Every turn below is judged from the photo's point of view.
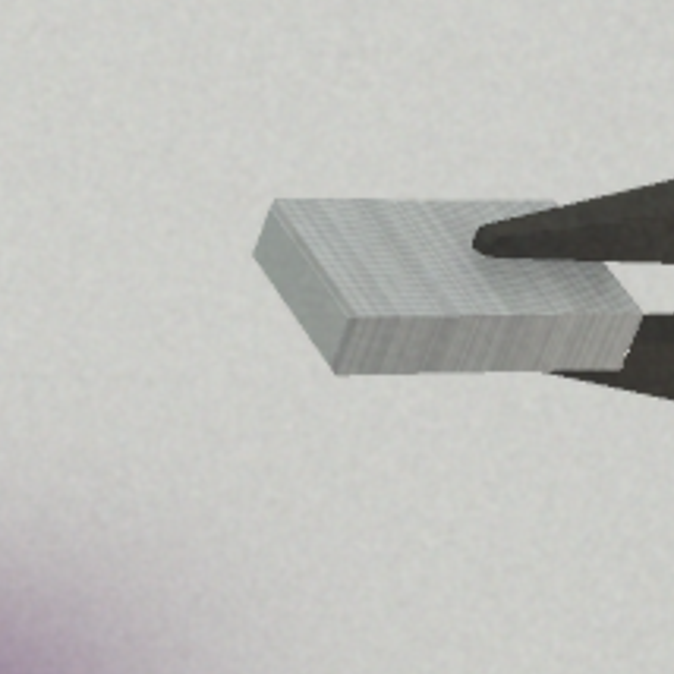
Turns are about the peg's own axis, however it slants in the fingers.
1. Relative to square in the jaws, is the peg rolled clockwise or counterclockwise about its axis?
clockwise
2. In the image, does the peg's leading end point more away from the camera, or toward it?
toward
